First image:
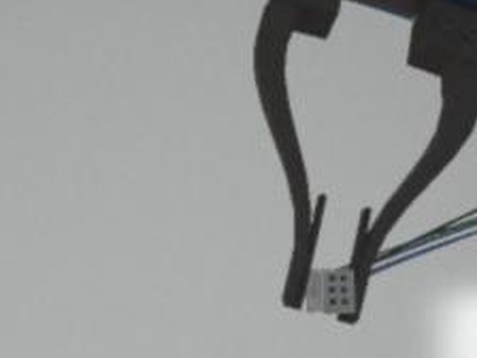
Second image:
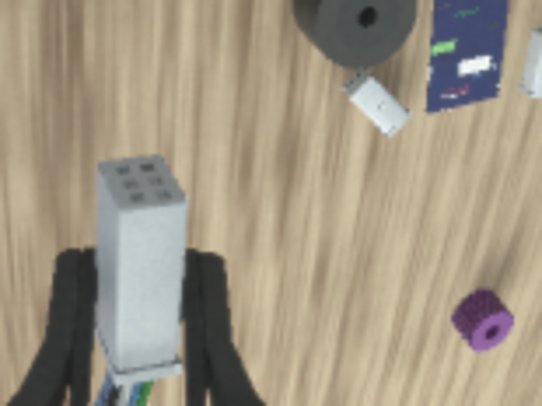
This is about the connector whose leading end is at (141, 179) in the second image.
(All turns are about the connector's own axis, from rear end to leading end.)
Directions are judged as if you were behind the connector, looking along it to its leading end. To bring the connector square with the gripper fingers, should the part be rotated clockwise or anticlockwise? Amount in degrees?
Anticlockwise, 17°
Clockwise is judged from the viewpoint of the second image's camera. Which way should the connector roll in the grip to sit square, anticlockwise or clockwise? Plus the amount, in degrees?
Clockwise, 17°
